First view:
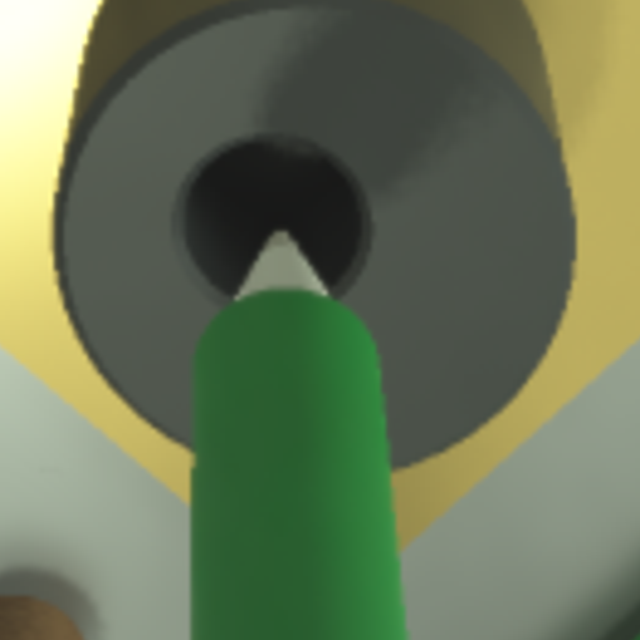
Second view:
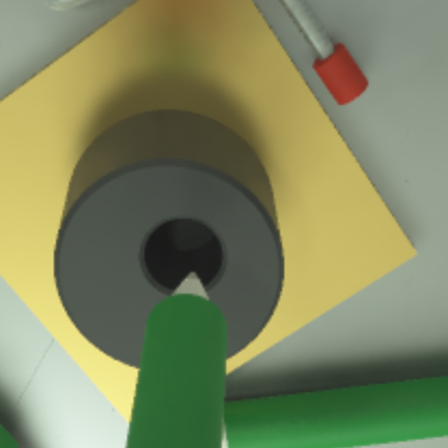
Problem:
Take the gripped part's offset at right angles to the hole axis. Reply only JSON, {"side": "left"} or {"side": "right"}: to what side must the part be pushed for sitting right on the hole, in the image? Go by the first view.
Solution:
{"side": "left"}
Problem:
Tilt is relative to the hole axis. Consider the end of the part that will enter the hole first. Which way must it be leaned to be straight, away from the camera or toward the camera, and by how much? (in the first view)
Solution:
Away from the camera, 3°
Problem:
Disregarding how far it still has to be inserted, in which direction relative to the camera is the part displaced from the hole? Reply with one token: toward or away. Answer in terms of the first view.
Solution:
toward
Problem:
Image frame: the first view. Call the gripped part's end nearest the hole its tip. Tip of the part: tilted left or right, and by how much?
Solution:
Left by 2°
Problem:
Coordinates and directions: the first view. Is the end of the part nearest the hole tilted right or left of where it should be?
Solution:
left
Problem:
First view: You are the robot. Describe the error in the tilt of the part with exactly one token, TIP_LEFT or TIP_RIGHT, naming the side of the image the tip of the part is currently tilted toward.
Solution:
TIP_LEFT
